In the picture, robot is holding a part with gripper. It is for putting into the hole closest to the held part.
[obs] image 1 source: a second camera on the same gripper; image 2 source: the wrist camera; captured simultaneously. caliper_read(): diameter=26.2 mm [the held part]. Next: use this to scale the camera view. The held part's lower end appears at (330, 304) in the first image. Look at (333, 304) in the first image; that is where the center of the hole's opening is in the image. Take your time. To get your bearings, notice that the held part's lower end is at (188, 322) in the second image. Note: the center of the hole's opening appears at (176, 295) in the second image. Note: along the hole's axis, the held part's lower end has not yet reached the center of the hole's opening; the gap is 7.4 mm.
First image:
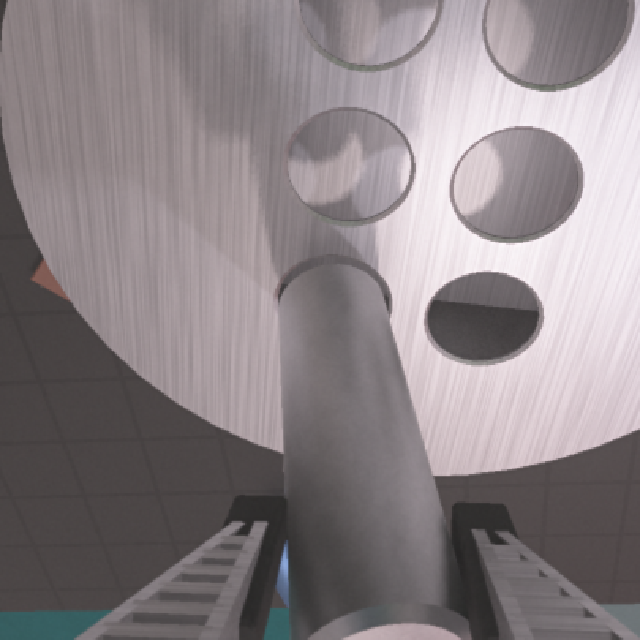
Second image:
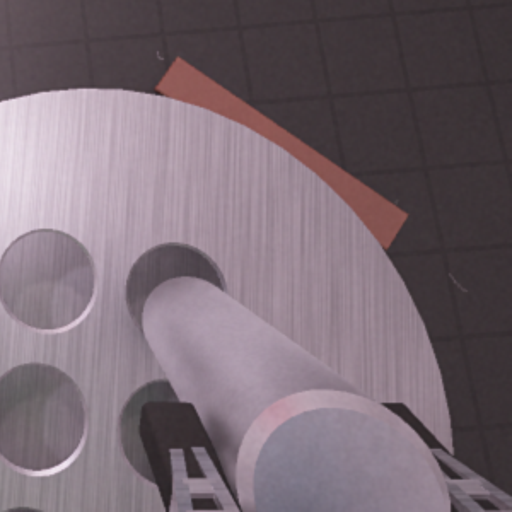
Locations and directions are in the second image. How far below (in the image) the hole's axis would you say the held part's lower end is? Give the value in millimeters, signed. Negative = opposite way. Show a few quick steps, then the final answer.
Tip at (188, 322), hole at (176, 295)
Gap along the axis ≈ 7.4 mm
Pushed straight in, it lands at (178, 315)
Its miss has a component of 20.0 px down in the image
Scale that way ≈ 3.43 px/mm
Offset = 20.0 / 3.43 = 5.8 mm
Answer: 5.8
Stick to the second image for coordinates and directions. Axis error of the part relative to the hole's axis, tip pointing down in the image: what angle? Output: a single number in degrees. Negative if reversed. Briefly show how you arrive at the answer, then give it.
Tip at (188, 322)
50 mm back along its center line: (256, 398)
If it were straight, that would be at (298, 399)
The difference has a component of 0.9 px down in the image
At about 5.62 px/mm, that's 0.9 / 5.62 = 0.2 mm
Its tail end leans asin(0.2 / 50) = 0° that way
Answer: 0
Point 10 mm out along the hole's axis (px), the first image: (330, 329)
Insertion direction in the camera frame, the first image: [0.04, -0.44, 0.90]
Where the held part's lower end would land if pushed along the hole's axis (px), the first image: (332, 286)
